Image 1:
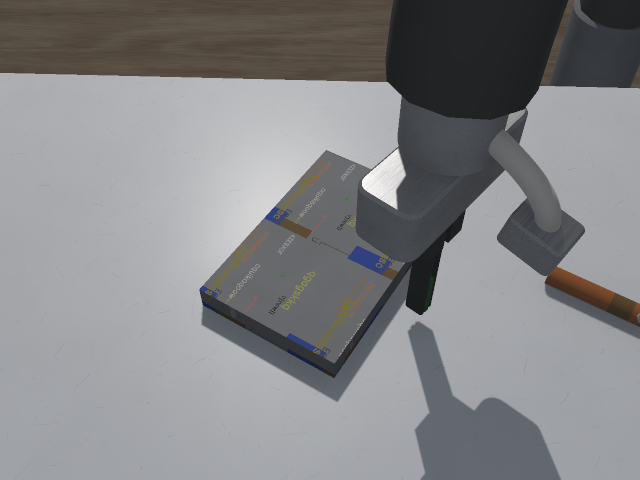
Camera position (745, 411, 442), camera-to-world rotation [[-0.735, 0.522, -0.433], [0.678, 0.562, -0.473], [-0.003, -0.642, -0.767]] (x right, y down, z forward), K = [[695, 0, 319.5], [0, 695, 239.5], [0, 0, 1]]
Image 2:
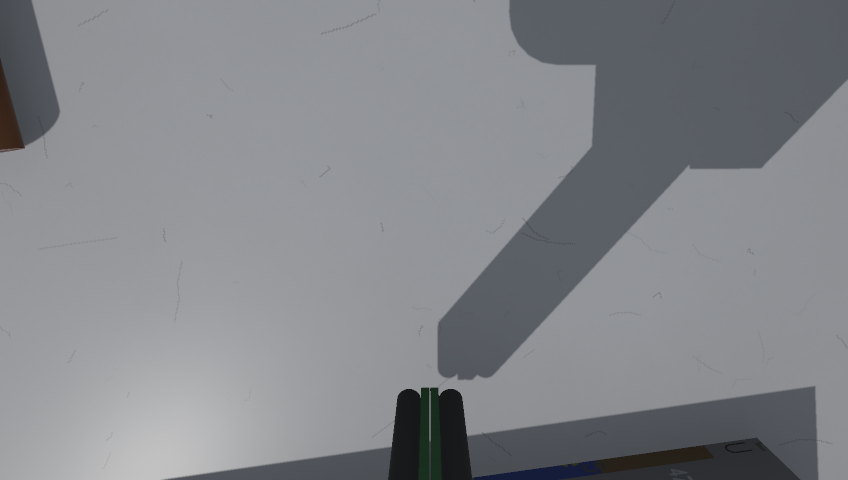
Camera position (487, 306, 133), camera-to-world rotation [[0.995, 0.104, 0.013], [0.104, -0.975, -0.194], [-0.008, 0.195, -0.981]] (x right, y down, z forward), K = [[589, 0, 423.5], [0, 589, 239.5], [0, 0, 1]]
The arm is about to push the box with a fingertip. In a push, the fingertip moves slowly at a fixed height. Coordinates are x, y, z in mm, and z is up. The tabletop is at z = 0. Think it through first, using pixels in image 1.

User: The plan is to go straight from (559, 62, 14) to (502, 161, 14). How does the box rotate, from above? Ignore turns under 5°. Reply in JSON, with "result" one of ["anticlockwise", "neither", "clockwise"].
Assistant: Center of mass: (329, 251)
Path: (201, 217) to (334, 249)
The line of the push goes through the center of mass.
That leaves almost no lever to turn it.
Answer: {"result": "neither"}
